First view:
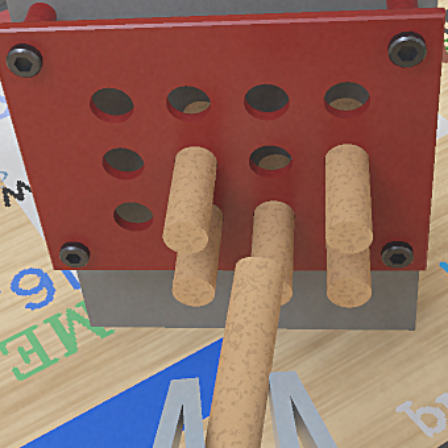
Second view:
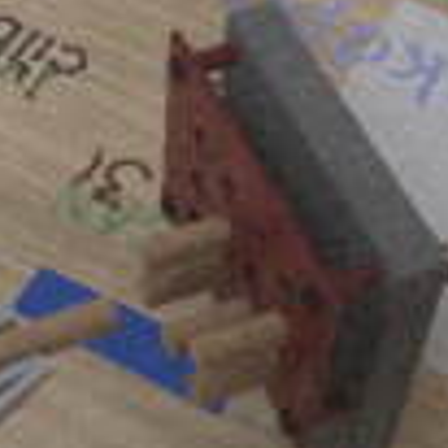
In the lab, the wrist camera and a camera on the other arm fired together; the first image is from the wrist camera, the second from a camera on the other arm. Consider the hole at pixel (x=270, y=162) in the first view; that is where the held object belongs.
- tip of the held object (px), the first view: (260, 269)
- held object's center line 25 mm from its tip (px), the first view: (234, 433)
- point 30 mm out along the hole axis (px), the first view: (263, 294)
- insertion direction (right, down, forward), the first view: [0.10, -0.66, 0.75]
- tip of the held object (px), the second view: (116, 310)
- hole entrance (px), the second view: (252, 278)
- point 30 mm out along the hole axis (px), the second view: (114, 326)
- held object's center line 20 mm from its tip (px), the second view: (18, 346)
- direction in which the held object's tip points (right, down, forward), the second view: [0.94, -0.34, 0.04]
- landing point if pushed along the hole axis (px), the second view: (253, 263)
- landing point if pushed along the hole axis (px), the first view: (268, 140)
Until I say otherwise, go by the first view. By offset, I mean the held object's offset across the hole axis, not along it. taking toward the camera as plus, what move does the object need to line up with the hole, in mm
-5 mm
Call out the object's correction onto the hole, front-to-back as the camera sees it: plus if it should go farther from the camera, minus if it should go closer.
+5 mm
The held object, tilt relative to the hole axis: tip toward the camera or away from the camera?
toward
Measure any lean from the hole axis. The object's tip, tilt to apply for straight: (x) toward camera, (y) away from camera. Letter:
y
